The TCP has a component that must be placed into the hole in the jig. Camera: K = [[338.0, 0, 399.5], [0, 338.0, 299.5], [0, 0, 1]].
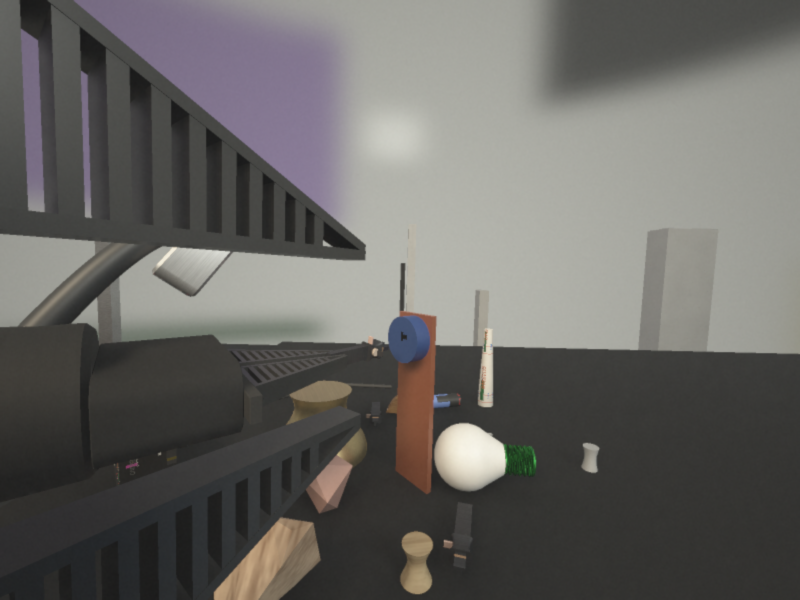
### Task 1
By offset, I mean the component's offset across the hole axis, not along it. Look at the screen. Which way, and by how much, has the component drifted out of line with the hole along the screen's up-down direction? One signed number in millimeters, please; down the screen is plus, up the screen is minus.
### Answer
+6.2 mm

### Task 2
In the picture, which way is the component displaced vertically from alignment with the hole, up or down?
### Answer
Down

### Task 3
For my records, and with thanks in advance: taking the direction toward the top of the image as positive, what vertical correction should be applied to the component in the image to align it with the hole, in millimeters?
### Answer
+6.2 mm

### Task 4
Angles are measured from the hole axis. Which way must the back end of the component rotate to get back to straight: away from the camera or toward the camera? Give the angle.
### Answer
Away from the camera, 12°

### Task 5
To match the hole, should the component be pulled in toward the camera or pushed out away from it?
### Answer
Pulled in

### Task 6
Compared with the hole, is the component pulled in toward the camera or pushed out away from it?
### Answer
Pushed out

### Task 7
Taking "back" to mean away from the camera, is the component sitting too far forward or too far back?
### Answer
too far back

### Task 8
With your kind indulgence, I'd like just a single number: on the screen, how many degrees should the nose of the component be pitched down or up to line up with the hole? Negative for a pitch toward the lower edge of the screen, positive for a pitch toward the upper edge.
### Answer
-4°
